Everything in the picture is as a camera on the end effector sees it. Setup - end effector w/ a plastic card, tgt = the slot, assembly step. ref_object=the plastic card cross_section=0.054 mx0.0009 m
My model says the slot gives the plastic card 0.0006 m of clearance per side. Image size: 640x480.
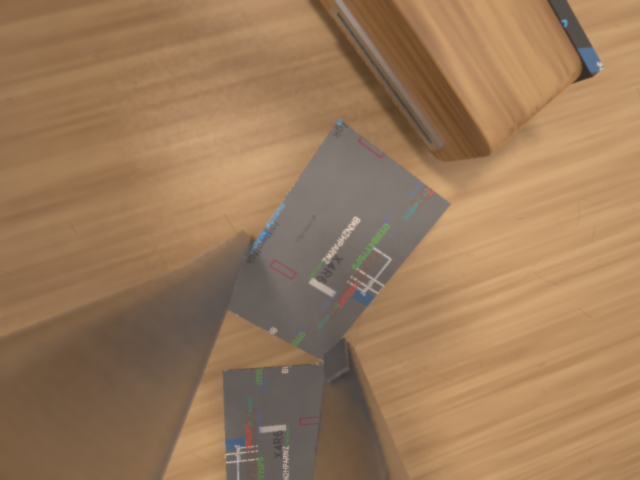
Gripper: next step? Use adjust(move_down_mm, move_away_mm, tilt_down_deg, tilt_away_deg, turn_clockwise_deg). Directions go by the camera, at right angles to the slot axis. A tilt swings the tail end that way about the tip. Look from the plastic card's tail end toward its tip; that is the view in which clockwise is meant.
adjust(-24.8, -2.2, -14, -14, -4)
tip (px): (397, 163)
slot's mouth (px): (386, 81)
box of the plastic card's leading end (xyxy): [341, 121, 448, 201]
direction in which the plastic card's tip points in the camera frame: [0.58, -0.78, -0.23]
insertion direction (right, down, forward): [0.75, -0.66, 0.02]
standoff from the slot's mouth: 14.7 mm
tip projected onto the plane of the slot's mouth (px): (427, 137)
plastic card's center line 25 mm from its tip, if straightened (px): (346, 208)
